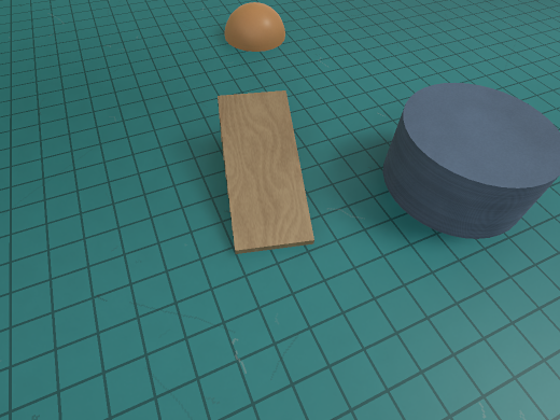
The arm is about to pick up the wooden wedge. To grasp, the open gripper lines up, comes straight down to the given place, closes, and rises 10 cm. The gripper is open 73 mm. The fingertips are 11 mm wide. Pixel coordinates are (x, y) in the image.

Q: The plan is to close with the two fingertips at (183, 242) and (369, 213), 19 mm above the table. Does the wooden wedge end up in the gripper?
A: No.
